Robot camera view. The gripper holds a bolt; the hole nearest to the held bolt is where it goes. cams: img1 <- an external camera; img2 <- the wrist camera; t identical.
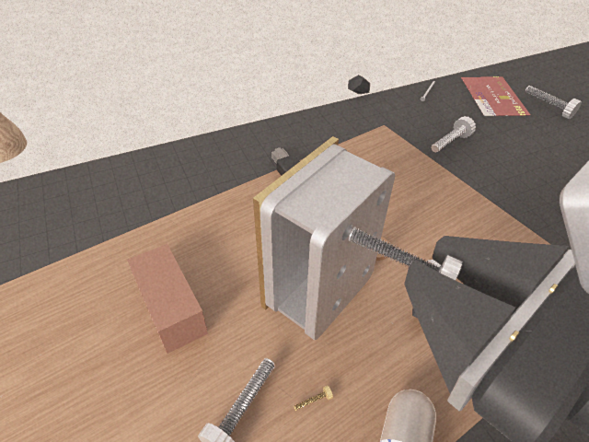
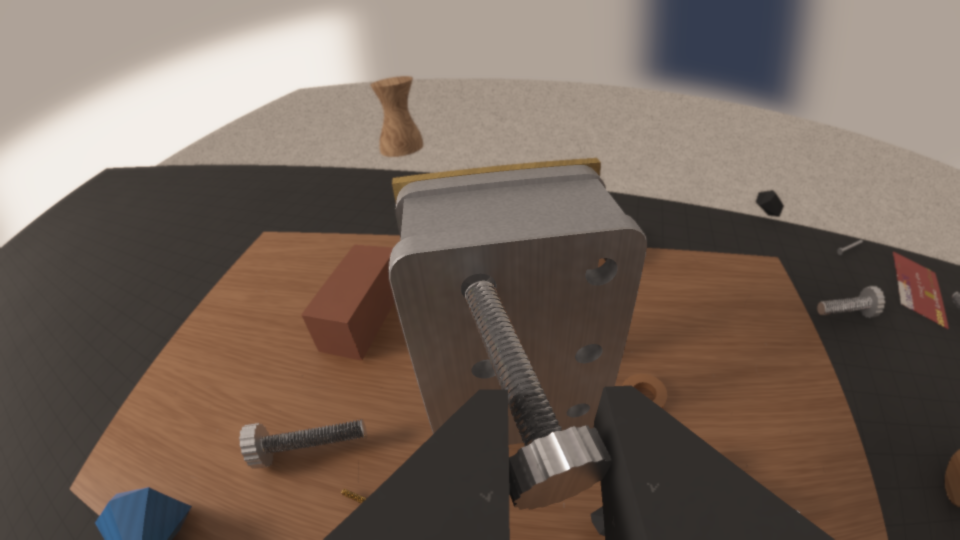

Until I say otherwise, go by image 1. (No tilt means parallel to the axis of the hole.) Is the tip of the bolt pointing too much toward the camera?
Yes

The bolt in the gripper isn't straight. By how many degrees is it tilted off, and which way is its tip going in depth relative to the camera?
9°, tip toward the camera

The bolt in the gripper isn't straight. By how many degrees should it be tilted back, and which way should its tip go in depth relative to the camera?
9°, tip away from the camera

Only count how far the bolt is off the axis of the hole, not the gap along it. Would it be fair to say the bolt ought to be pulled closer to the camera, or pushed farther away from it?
pushed

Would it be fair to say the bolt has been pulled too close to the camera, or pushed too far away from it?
pulled

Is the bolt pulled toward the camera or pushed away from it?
pulled

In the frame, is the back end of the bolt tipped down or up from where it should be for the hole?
up

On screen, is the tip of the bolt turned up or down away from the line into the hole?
down

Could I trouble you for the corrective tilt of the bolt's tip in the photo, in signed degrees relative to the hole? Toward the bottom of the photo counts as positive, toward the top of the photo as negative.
-5°
